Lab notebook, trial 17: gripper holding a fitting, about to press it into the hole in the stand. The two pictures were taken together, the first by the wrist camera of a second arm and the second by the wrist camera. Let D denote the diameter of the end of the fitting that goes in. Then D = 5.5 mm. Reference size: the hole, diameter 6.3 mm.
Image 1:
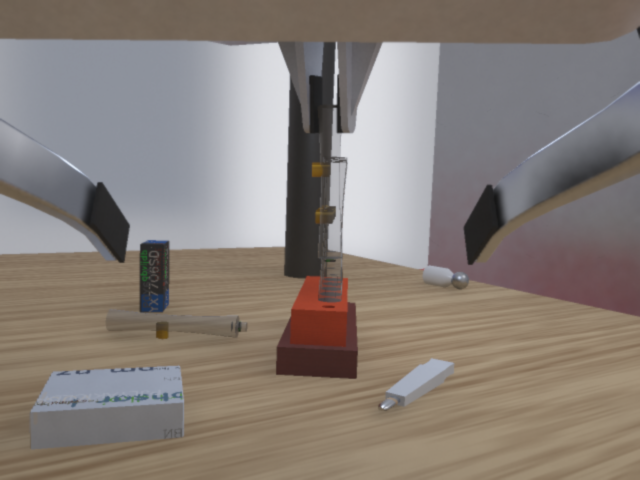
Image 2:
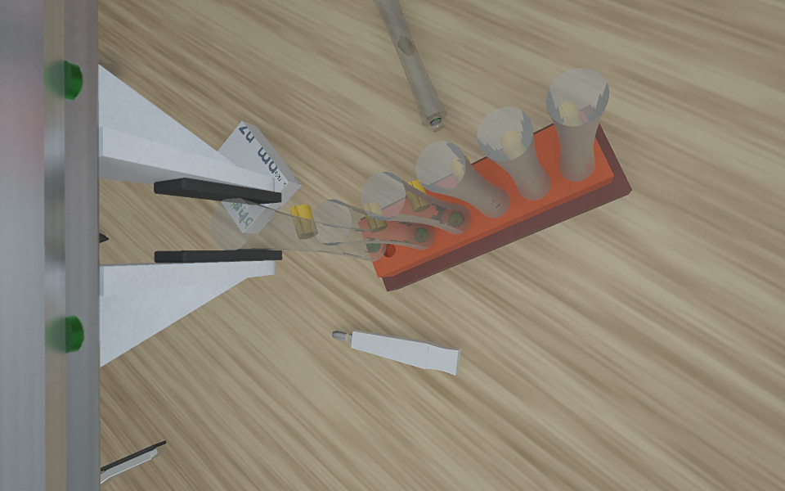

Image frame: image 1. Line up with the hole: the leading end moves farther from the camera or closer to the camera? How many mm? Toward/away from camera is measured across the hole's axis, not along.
3.4 mm closer
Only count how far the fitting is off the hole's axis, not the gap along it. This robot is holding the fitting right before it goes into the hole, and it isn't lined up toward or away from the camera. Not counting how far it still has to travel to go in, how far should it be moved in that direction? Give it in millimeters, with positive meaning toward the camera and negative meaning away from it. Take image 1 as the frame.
+3.4 mm
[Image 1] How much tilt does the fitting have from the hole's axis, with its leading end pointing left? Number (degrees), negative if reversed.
-2
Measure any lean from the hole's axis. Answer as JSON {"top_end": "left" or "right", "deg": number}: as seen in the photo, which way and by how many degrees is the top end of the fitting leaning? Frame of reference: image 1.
{"top_end": "left", "deg": 2}
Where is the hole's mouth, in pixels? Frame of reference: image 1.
(328, 306)
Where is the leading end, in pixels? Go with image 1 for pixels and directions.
(330, 268)
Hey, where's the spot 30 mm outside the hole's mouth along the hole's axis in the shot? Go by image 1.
(330, 244)
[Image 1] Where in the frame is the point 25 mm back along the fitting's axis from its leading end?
(330, 216)
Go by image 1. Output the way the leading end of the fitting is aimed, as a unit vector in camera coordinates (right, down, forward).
[0.00, 1.00, 0.08]
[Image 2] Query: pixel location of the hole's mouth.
(388, 250)
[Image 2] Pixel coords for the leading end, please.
(377, 246)
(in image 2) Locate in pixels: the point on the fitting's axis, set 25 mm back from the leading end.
(345, 241)
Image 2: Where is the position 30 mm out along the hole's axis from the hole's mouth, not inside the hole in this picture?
(355, 248)
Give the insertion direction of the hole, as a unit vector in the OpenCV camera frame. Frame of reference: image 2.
[0.39, 0.02, 0.92]
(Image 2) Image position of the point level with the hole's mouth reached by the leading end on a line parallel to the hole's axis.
(395, 247)
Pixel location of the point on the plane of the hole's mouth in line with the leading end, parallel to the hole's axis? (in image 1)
(328, 305)
